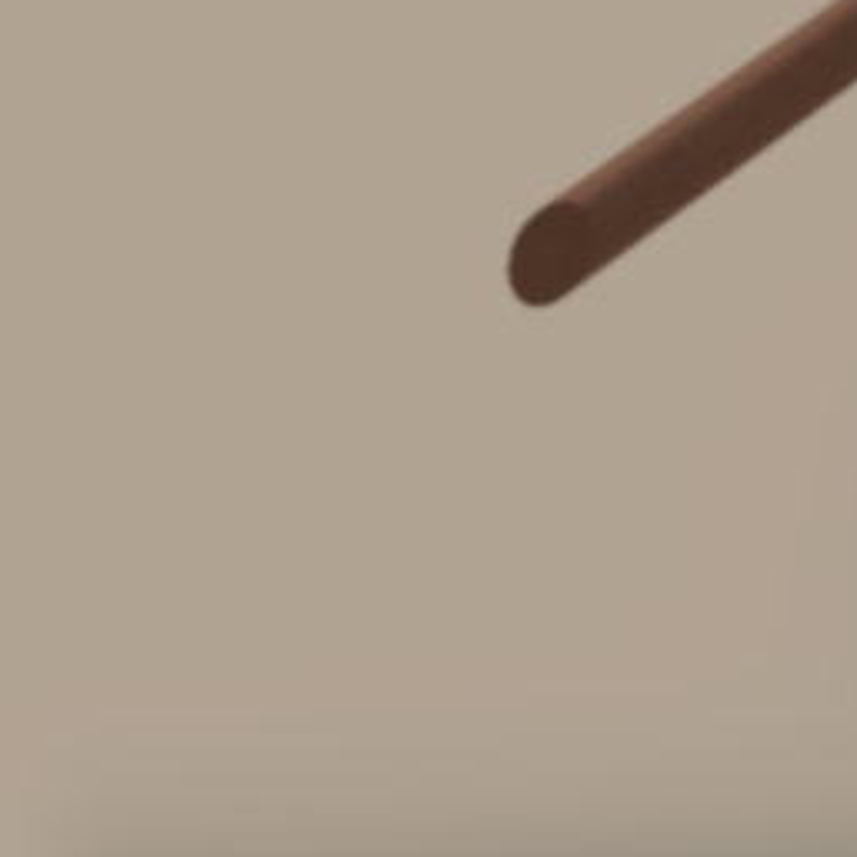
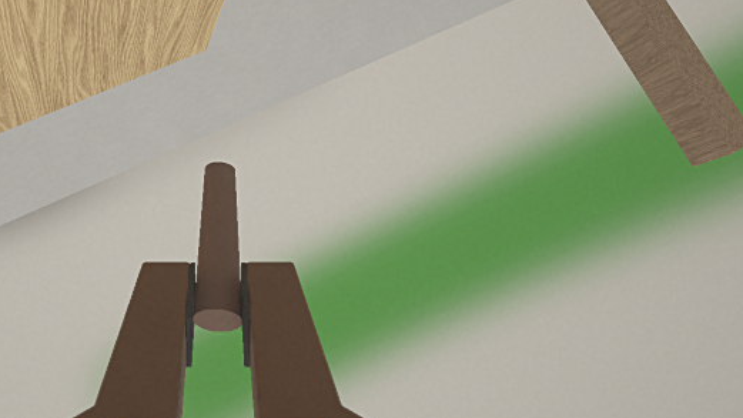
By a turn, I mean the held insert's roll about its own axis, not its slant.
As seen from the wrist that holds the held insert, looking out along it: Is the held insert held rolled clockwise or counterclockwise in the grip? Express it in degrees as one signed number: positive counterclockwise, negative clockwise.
-5

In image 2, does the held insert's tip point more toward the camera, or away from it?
Away

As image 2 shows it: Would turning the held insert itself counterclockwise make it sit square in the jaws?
Yes

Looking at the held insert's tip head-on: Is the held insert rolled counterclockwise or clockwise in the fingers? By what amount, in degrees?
Counterclockwise, 5°
